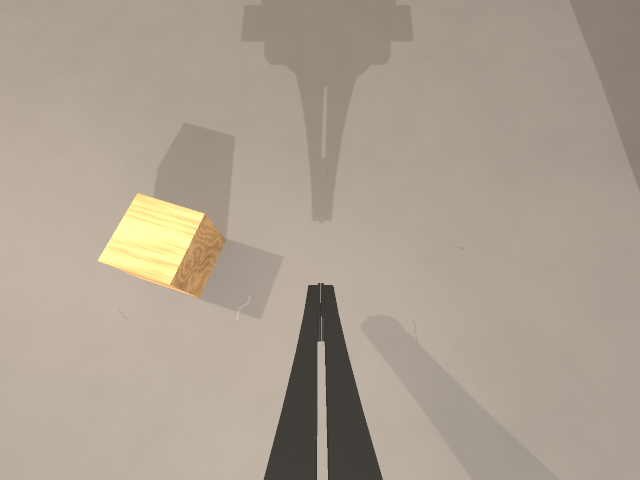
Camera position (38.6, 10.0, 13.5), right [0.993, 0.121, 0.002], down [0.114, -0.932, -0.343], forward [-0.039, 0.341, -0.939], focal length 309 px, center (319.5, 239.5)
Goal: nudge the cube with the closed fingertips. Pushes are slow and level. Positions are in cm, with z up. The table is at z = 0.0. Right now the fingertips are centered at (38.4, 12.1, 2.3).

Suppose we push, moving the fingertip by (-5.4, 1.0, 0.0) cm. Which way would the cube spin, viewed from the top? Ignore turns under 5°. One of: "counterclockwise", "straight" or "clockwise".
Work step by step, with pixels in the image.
The push goes from (320, 292) to (182, 249).
In the image, it goes mostly left.
The center of mass is at (170, 248). Projected to the push's height, it's at (159, 241).
The push's line passes through the center of mass.
Pushing left, through the center of mass, slides it with almost no turn.
Answer: straight
